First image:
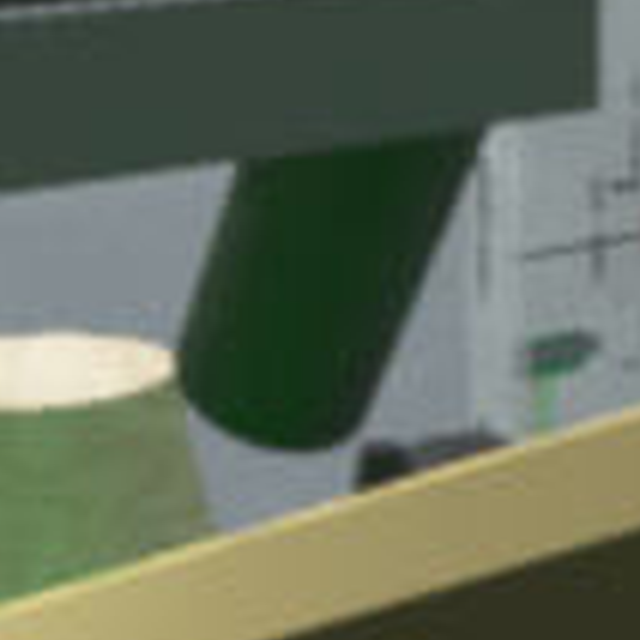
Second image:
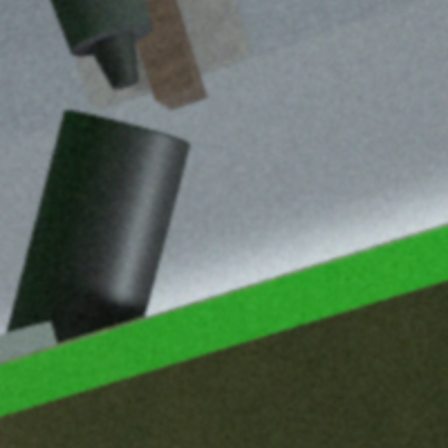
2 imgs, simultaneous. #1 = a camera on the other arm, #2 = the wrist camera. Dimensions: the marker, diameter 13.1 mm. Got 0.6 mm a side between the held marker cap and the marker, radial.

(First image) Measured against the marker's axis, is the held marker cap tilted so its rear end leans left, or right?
Right
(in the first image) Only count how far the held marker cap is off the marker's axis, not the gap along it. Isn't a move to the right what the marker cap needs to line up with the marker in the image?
Yes
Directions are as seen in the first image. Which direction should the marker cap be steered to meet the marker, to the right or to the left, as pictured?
It should be steered to the right.
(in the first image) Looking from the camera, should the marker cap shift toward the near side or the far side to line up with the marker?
Far side
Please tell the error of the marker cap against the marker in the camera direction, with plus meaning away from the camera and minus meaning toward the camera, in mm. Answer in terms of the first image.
-6.0 mm
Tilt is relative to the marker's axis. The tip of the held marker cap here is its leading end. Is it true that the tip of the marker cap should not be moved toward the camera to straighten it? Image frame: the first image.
No
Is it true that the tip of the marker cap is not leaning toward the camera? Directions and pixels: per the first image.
Yes
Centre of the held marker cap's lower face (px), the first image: [269, 384]
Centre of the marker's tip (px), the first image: [382, 447]
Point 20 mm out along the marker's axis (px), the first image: [376, 212]
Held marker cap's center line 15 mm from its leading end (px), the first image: [323, 243]
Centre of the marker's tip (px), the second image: [125, 85]
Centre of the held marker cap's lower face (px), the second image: [127, 126]
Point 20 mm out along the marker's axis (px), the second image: [169, 224]
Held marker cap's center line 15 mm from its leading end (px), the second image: [97, 240]
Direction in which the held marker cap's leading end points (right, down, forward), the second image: [0.25, -0.97, -0.01]
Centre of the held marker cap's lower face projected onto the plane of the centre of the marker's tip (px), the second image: [111, 72]
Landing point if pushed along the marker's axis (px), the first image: [272, 469]
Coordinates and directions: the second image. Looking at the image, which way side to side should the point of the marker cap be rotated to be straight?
Left
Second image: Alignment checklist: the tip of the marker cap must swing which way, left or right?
left
